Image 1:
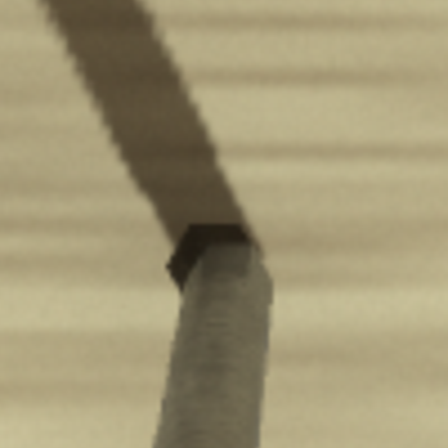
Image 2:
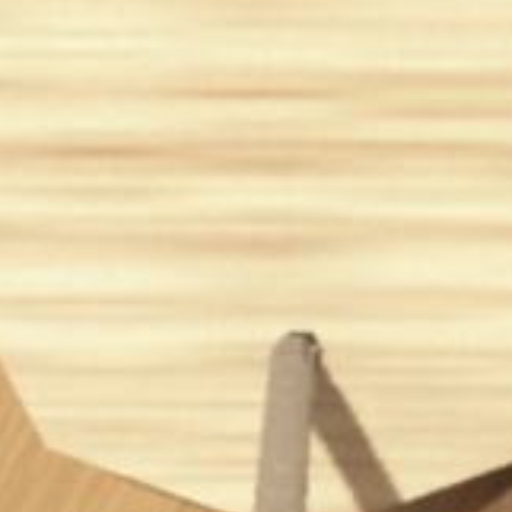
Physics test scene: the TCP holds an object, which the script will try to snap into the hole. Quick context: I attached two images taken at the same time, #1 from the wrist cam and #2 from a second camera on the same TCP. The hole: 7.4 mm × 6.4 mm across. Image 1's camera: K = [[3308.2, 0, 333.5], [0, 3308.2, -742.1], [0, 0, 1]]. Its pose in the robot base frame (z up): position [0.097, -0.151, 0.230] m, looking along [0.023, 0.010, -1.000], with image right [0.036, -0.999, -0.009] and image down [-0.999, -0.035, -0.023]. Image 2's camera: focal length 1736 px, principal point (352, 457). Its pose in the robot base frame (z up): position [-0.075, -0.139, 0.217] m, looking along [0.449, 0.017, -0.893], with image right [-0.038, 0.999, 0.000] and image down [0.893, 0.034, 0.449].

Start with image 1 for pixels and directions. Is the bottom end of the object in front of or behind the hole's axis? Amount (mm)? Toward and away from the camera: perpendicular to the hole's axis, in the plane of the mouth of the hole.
0.4 mm behind
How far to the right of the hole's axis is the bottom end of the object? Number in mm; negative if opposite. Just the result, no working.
1.3
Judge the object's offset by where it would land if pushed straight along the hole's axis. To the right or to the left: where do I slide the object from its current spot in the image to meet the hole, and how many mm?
To the left, 1.3 mm
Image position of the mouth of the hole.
(214, 266)
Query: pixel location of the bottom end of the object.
(229, 281)
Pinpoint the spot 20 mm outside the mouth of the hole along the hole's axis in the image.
(201, 348)
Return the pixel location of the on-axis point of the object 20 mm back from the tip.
(218, 364)
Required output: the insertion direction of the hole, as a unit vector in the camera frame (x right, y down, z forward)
[0.01, 0.02, 1.00]
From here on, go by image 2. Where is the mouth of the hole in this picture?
(300, 352)
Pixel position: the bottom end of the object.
(292, 352)
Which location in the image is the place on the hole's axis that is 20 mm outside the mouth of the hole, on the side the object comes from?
(296, 409)
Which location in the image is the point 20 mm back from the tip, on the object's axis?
(287, 410)
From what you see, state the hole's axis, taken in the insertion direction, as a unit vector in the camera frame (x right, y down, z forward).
[0.00, -0.45, 0.89]
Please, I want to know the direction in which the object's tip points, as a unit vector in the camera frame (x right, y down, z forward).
[0.00, -0.45, 0.89]
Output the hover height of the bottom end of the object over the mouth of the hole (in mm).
1.6
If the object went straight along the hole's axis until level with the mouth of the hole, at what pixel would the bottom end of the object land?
(292, 348)
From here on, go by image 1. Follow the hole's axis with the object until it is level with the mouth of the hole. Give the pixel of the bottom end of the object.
(230, 275)
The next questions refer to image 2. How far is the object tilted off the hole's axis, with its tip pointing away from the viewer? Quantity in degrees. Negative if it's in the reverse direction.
0
